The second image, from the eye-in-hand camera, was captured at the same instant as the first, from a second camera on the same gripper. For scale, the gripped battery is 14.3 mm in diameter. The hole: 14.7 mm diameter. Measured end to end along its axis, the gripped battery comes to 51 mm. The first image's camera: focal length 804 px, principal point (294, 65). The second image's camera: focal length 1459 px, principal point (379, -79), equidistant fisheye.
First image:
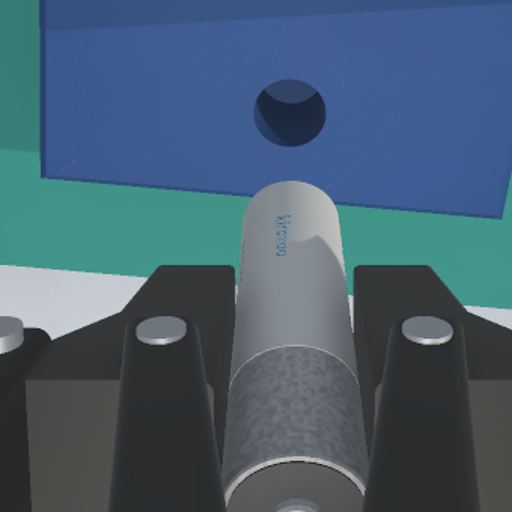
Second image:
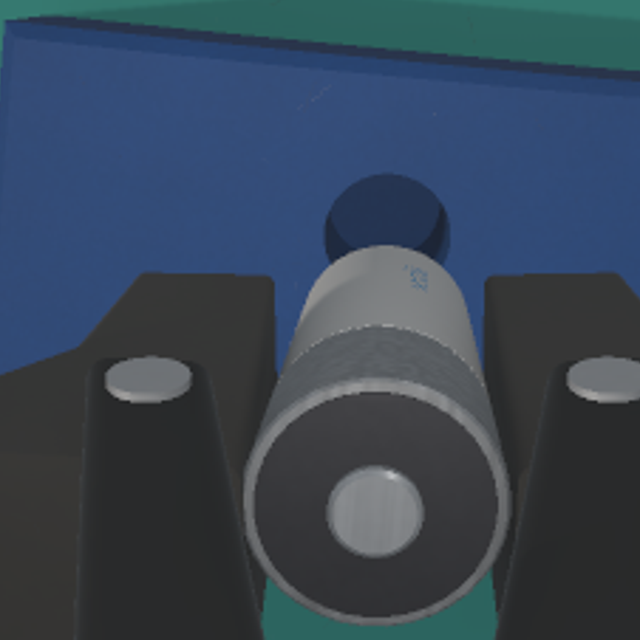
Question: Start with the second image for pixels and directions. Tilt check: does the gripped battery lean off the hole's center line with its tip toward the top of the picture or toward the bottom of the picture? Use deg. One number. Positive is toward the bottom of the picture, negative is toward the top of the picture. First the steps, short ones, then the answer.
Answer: Tip at (385, 326)
50 mm back along its center line: (375, 508)
If it were straight, that would be at (398, 545)
The difference has a component of 37.0 px toward the top of the picture
At about 17.12 px/mm, that's 37.0 / 17.12 = 2.2 mm
Its rear end leans asin(2.2 / 50) = 3° that way, so its tip points toward the bottom of the picture
So: 3
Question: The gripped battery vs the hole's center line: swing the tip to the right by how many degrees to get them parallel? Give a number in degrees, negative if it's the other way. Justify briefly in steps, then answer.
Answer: Tip at (385, 326)
50 mm back along its center line: (375, 508)
If it were straight, that would be at (398, 545)
The difference has a component of 23.3 px to the left
At about 19.05 px/mm, that's 23.3 / 19.05 = 1.2 mm
Its rear end leans asin(1.2 / 50) = 1° that way, so its tip points to the right
So: -1
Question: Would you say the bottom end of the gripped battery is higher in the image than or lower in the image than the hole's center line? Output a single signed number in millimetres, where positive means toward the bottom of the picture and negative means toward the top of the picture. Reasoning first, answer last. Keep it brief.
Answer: Tip at (385, 326), hole at (387, 236)
Gap along the axis ≈ 43.5 mm
Pushed straight in, it lands at (380, 237)
Its miss has a component of 0.9 px toward the bottom of the picture
Scale that way ≈ 8.44 px/mm
Offset = 0.9 / 8.44 = 0.1 mm
So: 0.1
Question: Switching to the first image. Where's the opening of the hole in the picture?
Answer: (289, 113)
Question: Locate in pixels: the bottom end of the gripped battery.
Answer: (290, 221)
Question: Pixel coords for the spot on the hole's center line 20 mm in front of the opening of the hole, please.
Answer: (288, 155)
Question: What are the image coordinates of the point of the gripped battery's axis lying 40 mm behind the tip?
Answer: (294, 430)
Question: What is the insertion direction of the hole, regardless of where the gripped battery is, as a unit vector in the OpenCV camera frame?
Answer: [0.01, -0.32, 0.95]
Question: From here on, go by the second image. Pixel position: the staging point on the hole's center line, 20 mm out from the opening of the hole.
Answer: (390, 270)
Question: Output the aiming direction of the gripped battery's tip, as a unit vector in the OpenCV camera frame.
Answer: [0.01, 0.08, 1.00]
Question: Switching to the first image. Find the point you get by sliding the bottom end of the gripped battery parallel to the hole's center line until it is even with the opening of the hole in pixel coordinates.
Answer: (293, 113)
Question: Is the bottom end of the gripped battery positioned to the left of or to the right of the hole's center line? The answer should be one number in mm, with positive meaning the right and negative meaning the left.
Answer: 0.8
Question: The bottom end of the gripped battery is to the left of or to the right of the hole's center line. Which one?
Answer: Right
